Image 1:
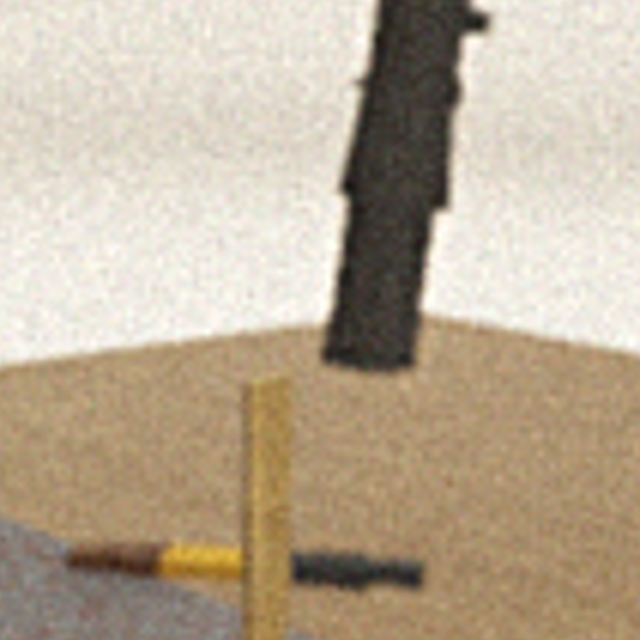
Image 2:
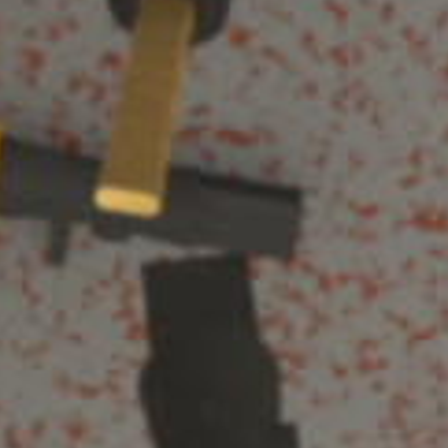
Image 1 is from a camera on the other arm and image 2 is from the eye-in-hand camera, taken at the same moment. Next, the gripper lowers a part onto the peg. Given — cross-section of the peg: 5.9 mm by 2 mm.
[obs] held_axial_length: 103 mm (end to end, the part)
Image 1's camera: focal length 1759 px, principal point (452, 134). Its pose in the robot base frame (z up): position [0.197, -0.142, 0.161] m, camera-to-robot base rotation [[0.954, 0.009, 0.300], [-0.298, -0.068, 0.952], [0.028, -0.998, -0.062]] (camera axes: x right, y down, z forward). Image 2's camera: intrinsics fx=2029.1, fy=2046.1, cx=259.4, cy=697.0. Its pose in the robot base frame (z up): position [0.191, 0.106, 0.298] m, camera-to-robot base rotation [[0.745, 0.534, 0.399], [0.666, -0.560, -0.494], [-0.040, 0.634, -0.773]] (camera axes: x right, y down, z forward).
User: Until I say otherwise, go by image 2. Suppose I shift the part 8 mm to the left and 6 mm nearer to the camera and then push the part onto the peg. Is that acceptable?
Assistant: Not yet. Tilt the part's rear end 8° to the left and 2° nearer to the camera, pivoting on its leading end. Roll it 13° clockwise, as seen from its rear end. Then make that move, and guide it straight on.

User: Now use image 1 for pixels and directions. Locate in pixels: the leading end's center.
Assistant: (367, 368)

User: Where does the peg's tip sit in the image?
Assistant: (269, 378)

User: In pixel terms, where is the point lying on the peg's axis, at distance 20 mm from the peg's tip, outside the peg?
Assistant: (274, 178)

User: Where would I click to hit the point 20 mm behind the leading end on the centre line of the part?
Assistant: (397, 172)

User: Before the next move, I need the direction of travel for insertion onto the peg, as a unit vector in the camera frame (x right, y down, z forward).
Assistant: [-0.03, 1.00, 0.06]

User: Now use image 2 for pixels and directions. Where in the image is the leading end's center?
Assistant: (196, 283)

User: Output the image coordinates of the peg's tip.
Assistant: (127, 201)

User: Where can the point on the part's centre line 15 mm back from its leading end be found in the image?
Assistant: (208, 373)

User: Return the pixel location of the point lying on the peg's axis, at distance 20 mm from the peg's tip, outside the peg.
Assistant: (106, 308)

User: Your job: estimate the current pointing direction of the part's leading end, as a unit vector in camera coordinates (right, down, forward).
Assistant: [-0.10, -0.68, 0.73]

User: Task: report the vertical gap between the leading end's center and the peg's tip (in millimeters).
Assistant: 1

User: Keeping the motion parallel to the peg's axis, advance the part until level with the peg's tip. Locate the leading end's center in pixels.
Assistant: (196, 278)

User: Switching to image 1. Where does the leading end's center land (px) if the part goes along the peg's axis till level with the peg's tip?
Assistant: (367, 378)

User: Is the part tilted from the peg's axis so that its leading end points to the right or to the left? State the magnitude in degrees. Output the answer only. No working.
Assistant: 7° left

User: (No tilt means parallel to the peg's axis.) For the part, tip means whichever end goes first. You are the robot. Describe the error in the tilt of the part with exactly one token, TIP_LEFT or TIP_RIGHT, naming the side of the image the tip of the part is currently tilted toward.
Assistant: TIP_LEFT
